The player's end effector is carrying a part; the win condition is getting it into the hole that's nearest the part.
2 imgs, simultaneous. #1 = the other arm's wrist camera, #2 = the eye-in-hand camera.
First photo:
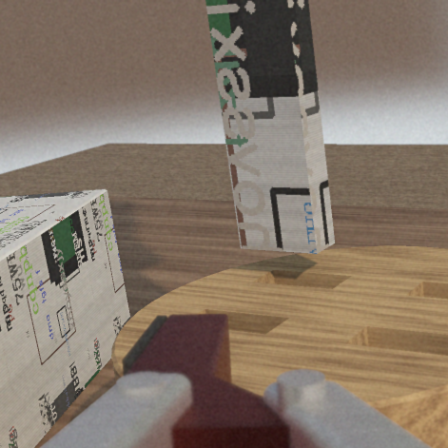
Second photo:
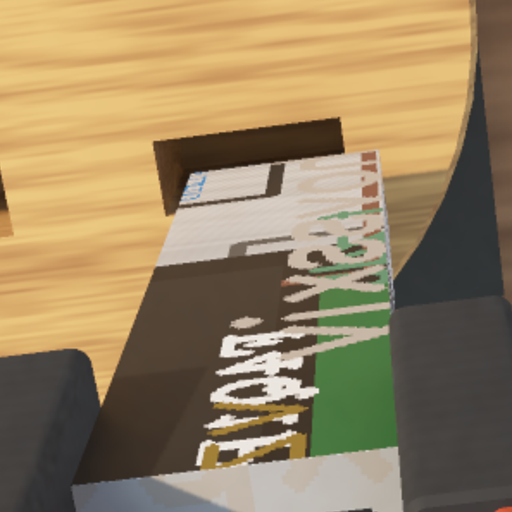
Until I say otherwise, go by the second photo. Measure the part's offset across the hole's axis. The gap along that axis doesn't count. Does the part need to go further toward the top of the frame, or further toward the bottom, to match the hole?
Further toward the top

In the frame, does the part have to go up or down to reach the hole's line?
It has to go up in the frame.

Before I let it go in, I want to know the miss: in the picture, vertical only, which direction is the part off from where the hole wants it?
Down

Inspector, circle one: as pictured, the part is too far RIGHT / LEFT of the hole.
Right

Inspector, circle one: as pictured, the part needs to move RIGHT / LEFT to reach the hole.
Left

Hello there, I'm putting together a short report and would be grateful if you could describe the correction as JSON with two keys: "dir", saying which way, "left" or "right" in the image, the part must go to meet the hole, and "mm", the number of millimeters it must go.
{"dir": "left", "mm": 4.7}
